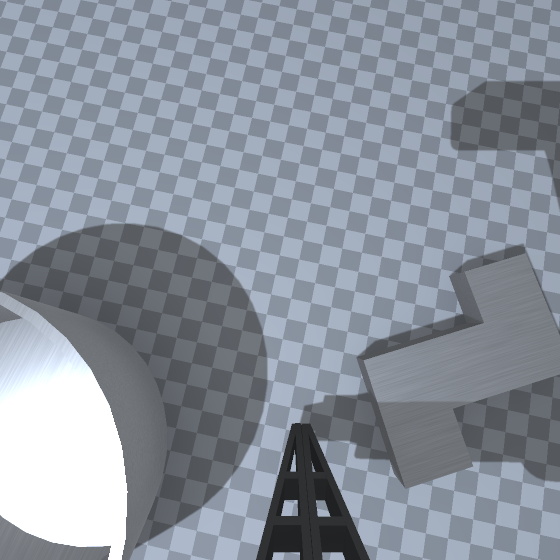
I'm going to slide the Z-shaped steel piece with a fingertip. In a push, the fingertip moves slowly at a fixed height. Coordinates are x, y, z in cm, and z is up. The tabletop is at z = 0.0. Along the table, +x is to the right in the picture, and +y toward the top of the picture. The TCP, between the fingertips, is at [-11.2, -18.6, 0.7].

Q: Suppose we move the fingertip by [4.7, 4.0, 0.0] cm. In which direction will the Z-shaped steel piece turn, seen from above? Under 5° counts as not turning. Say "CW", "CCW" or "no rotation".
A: CW

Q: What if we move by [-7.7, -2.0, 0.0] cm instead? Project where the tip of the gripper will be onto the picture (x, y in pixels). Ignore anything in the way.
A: [122, 479]

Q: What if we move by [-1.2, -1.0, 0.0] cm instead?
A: [273, 454]
